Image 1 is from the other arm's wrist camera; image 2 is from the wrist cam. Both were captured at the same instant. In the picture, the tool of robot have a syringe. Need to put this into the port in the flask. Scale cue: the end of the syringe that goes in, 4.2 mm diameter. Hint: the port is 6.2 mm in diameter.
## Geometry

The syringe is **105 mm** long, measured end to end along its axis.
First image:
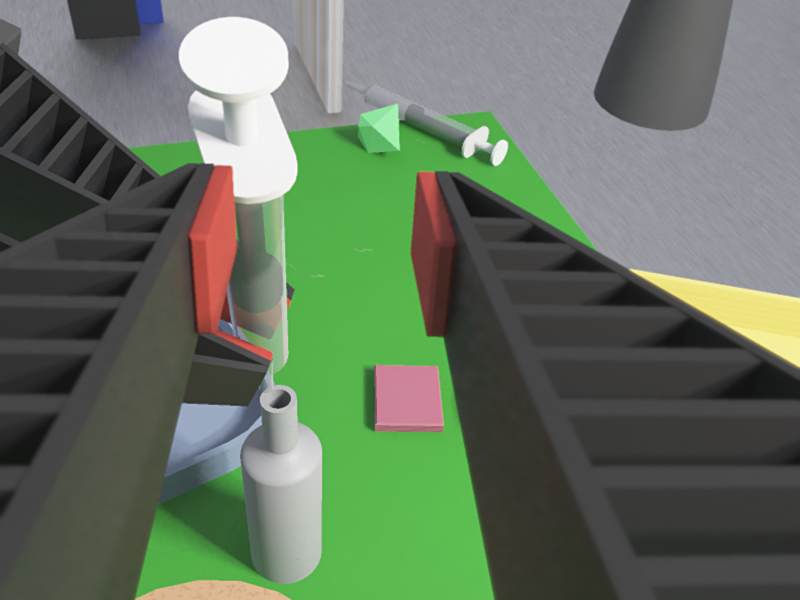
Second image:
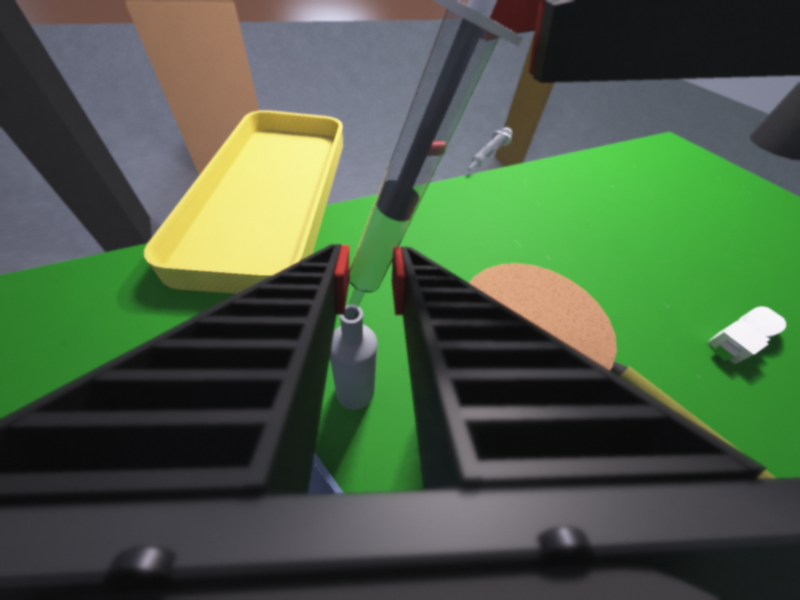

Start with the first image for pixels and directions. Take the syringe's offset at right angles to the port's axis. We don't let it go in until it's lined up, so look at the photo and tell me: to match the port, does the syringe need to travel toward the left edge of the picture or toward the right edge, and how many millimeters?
Toward the right edge, 2.8 mm
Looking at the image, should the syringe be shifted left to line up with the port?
No
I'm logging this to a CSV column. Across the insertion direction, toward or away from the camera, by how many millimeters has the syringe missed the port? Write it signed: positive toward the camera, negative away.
-1.3
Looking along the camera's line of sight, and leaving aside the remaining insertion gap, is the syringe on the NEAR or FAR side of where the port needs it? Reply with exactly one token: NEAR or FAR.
FAR
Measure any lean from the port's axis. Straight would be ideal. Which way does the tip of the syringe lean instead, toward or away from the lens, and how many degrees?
Away from the lens, 17°
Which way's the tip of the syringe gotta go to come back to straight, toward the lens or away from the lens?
Toward
